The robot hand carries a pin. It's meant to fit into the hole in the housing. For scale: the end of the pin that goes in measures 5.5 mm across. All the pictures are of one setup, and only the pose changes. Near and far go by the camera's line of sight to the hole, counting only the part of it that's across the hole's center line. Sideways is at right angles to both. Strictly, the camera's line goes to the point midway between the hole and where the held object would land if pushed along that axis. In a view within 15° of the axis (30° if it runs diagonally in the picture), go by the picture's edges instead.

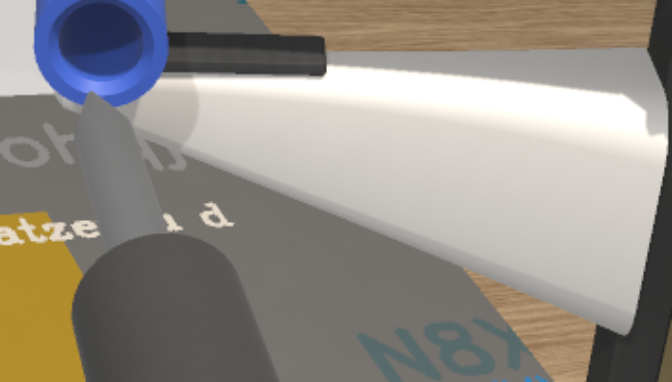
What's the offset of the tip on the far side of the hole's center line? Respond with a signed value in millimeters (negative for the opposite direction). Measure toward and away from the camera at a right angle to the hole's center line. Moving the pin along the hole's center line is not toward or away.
1.4

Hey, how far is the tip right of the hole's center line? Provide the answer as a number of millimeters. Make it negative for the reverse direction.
-0.9

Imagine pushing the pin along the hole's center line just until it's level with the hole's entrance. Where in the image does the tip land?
[91, 60]

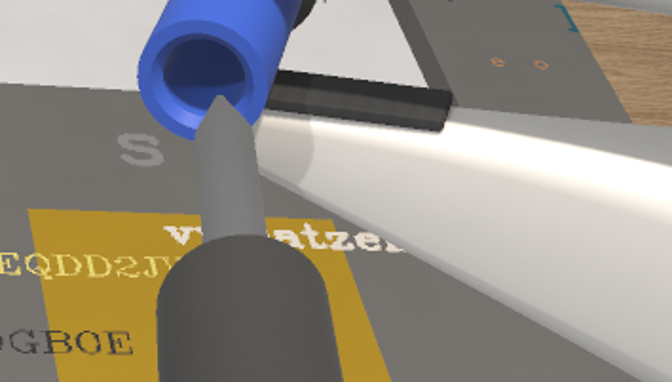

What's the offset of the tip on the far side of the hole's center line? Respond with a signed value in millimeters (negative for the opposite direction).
-1.6

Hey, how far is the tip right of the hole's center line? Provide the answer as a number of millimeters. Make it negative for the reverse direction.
2.1

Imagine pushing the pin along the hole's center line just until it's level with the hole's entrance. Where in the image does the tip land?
[228, 78]

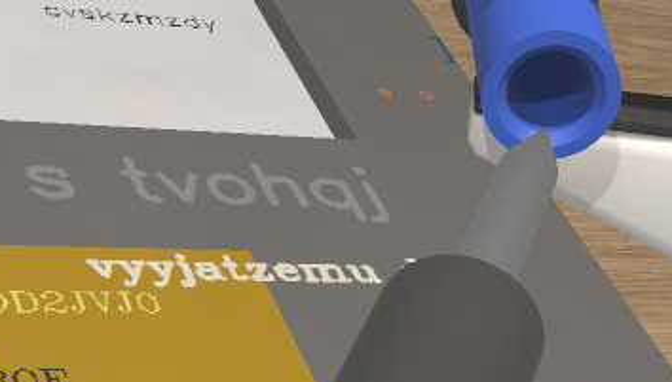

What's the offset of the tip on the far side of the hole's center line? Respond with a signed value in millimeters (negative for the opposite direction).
3.3

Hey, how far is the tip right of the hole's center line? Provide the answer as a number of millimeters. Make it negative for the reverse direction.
-1.3

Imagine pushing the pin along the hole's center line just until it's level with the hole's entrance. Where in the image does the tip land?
[544, 131]

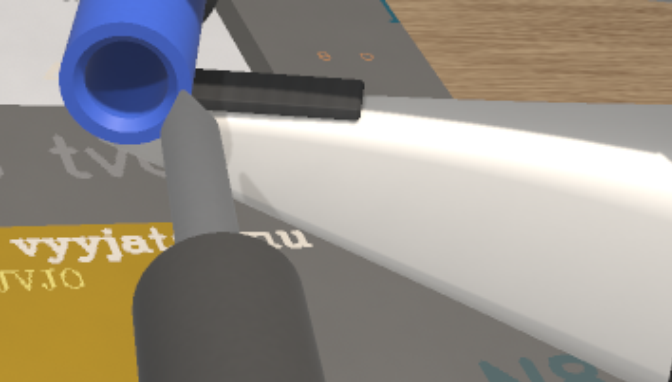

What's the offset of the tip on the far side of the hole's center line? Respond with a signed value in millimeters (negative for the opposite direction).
-2.7

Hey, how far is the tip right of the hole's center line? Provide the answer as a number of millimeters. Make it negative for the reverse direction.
5.6

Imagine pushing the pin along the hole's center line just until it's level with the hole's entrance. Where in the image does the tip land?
[186, 72]

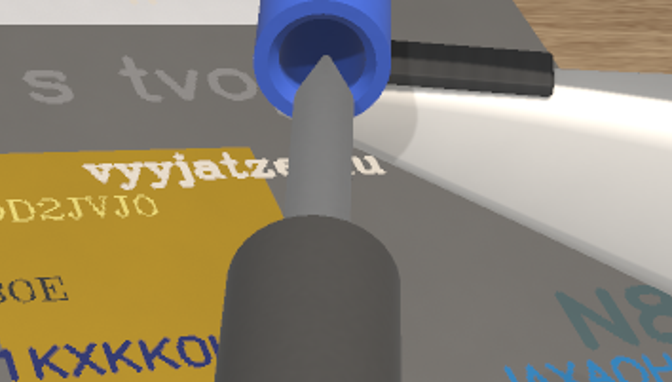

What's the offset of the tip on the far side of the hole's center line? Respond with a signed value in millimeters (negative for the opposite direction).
-0.9

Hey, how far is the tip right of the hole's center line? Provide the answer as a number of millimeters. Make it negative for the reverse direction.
0.4

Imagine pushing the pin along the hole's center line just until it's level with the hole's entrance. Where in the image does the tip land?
[326, 55]

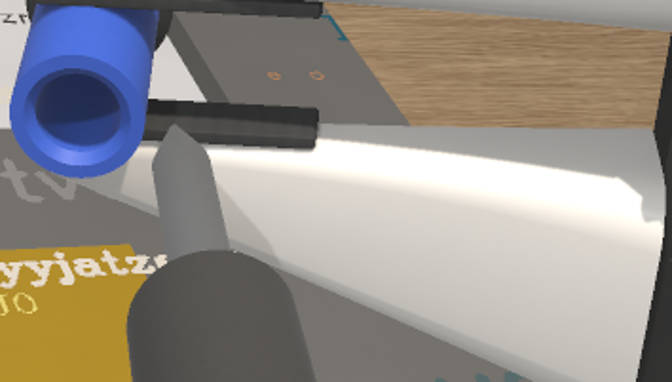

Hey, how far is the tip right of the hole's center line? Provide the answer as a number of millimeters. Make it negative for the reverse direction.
9.3

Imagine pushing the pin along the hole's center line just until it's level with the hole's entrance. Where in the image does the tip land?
[174, 126]

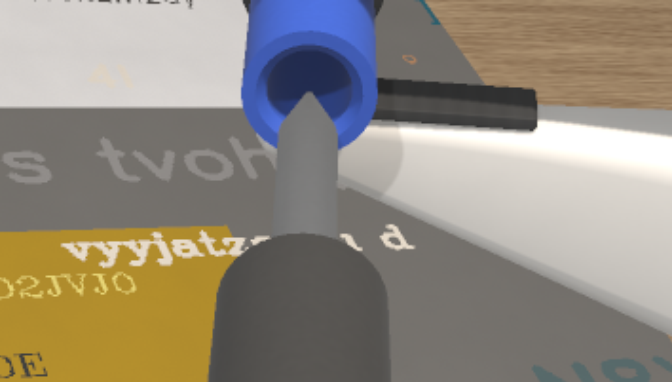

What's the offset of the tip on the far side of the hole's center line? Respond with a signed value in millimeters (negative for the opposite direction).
0.0

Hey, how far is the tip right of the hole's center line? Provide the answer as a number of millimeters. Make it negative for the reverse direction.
0.0

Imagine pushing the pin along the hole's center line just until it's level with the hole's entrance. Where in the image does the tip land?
[309, 94]

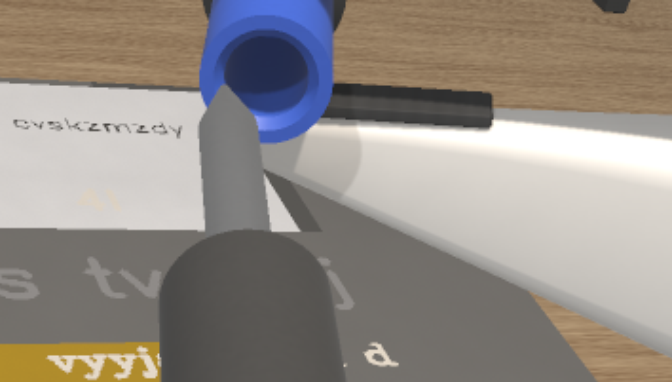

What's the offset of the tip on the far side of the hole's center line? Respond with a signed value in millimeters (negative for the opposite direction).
-0.2

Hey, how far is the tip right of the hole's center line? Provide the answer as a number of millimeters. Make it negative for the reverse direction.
-3.9

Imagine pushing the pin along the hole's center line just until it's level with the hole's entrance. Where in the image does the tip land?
[226, 73]
